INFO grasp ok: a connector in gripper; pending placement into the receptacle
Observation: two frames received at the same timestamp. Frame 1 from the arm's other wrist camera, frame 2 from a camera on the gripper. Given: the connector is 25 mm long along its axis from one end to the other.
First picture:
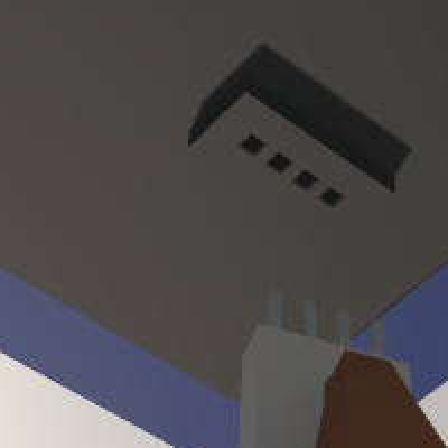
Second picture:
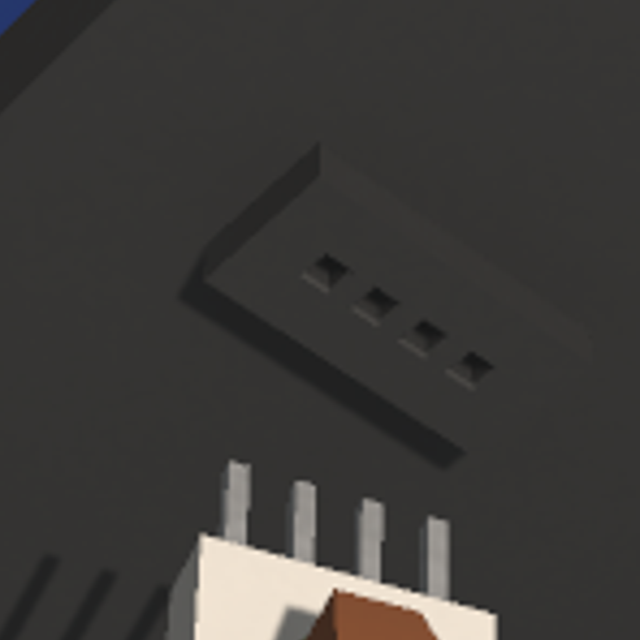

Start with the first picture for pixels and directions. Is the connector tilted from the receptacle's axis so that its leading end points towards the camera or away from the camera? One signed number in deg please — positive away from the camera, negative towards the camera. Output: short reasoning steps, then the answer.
If it were straight, the connector would be seen about 44° from end-on
It's seen about 42° from end-on
Its tail end leans 44 - 42 = 2° towards the camera, so its leading end points away from the camera
Answer: 2

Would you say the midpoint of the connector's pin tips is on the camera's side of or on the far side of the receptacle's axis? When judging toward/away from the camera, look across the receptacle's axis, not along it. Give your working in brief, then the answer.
The first picture: leading end at (325, 309), receptacle at (292, 171)
The second picture: leading end at (335, 498), receptacle at (400, 323)
Let g be the gap along the axis, d the offset away from the first picture's camera, and s the offset to the right in the first picture
s ≈ 3.6 mm
In the first picture it looks 13.1 mm out along the axis: 0.64 g + 0.77 d - 0.01 s = 13.1
In the second picture it looks 8.7 mm out along the axis: 0.66 g - 0.75 d - 0.05 s = 8.7
Solving: g = 16.9 mm, d = 3.0 mm
Answer: Far side

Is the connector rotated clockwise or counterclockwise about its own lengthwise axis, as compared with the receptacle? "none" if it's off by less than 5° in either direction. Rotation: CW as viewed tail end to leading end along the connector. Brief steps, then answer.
Across its leading end, its midline runs from (269, 294) to (381, 325)
Matched to the receptacle, that would run from (279, 280) to (370, 338)
So it's rolled about 20° counterclockwise
Answer: Counterclockwise
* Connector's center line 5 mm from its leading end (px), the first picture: (326, 345)
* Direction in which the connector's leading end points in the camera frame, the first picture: [0.00, -0.68, 0.73]
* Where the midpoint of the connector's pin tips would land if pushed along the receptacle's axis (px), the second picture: (335, 278)
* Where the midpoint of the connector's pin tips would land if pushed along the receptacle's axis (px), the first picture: (327, 195)

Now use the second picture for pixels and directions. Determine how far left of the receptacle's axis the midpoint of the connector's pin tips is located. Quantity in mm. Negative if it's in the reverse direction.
3.5

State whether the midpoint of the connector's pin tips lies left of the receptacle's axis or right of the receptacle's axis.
Left
